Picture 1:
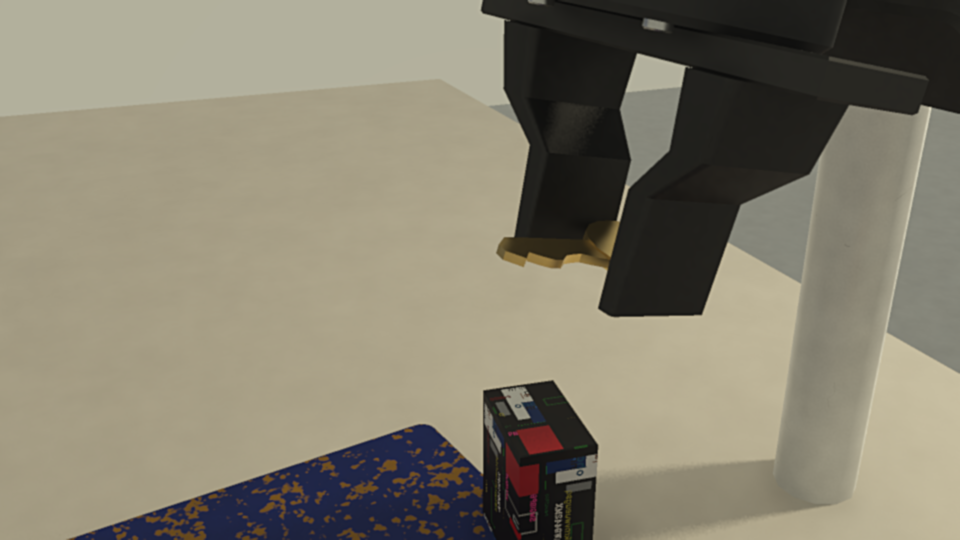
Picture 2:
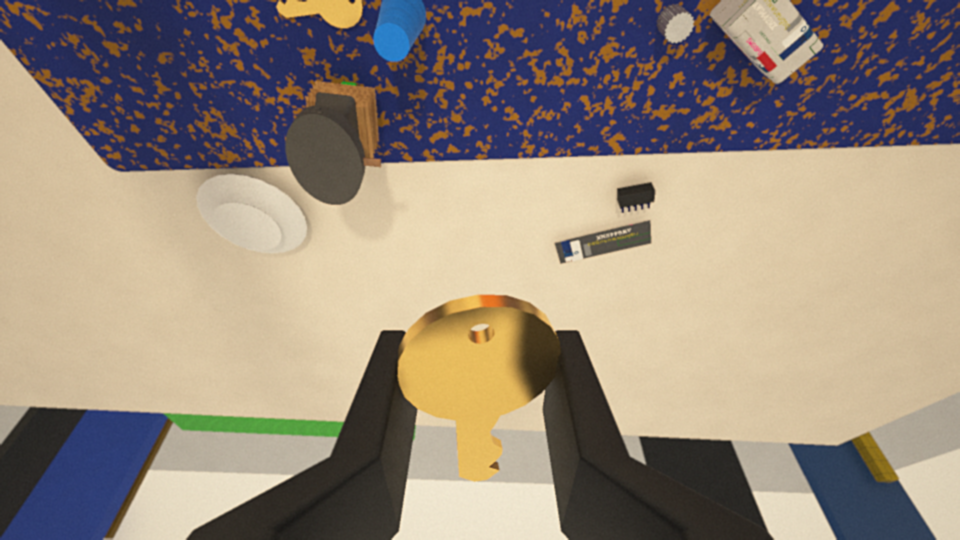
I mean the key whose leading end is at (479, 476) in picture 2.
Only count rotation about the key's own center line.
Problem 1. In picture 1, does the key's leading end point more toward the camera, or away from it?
toward

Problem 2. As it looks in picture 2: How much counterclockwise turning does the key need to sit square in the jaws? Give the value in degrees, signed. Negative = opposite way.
-8.7

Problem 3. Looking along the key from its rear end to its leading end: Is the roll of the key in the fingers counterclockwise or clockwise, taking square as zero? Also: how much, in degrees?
counterclockwise, 8.7°

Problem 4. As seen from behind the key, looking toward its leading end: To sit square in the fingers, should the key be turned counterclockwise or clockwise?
clockwise

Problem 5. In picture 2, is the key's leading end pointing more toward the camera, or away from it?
away

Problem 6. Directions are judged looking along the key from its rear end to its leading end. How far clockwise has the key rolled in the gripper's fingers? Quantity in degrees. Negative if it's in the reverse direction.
-8.7
